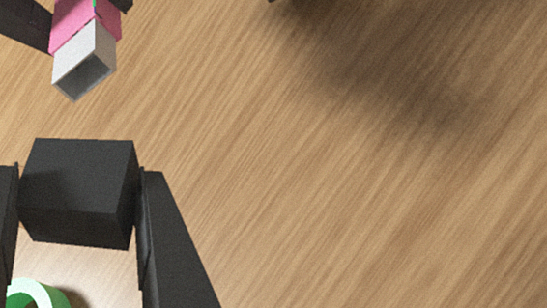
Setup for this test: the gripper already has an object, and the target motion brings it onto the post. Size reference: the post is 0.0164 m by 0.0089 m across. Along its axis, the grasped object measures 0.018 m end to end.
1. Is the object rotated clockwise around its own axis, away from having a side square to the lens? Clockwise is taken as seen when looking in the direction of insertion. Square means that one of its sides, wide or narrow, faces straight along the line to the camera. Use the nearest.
No
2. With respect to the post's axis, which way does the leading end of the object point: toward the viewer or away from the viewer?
Toward
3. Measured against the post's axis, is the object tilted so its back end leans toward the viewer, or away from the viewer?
Away
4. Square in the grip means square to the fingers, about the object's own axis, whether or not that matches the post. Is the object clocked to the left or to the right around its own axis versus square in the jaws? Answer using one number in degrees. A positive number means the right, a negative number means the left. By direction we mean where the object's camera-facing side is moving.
-16
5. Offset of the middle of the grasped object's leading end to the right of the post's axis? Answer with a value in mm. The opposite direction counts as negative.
2
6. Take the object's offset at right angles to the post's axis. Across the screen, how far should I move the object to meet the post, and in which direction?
2 mm to the left
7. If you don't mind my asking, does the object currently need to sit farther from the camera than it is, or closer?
farther
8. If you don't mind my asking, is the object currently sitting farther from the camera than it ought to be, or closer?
closer
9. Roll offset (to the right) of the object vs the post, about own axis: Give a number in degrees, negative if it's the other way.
31
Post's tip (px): [83, 77]
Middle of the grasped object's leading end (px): [90, 159]
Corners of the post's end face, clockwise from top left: [51, 84], [94, 49], [116, 70], [73, 103]
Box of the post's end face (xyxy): [51, 49, 116, 103]
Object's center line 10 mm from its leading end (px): [80, 195]
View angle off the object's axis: 54°
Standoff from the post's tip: 35 mm
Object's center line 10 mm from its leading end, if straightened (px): [90, 191]
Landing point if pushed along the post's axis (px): [91, 70]
